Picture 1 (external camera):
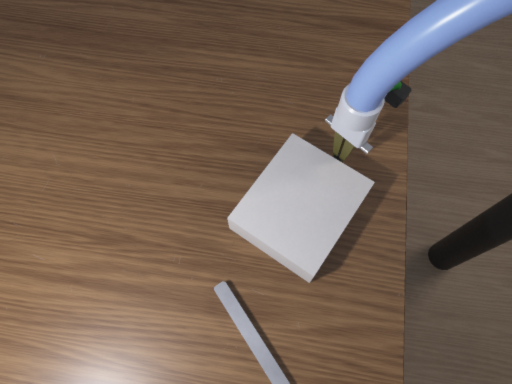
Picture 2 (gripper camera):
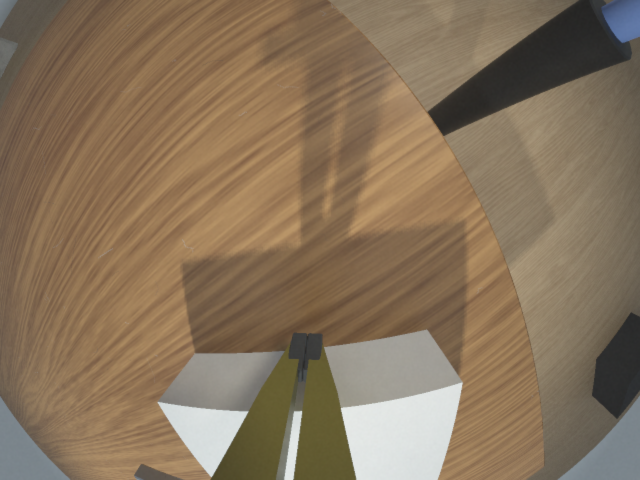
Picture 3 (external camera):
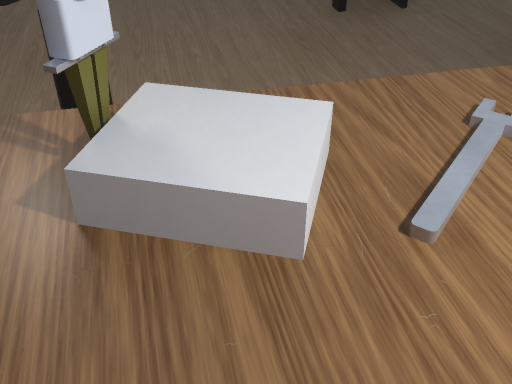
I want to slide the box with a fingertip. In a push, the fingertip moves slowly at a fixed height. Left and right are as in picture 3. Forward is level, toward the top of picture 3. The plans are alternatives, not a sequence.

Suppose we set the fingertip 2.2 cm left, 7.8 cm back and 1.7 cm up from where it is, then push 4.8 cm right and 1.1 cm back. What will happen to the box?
It slides, and turns counterclockwise by about 10° (seen from above).

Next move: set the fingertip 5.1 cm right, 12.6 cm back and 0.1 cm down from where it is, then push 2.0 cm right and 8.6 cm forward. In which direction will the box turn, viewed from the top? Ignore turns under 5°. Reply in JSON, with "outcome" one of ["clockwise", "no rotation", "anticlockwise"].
{"outcome": "clockwise"}

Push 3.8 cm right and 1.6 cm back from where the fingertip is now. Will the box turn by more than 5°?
No.

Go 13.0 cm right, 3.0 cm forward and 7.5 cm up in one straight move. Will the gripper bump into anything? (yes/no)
yes

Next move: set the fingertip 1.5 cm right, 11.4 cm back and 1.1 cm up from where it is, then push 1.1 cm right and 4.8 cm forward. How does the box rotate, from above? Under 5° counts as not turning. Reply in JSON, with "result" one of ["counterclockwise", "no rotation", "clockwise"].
{"result": "clockwise"}

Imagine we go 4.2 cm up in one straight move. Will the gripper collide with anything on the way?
No.
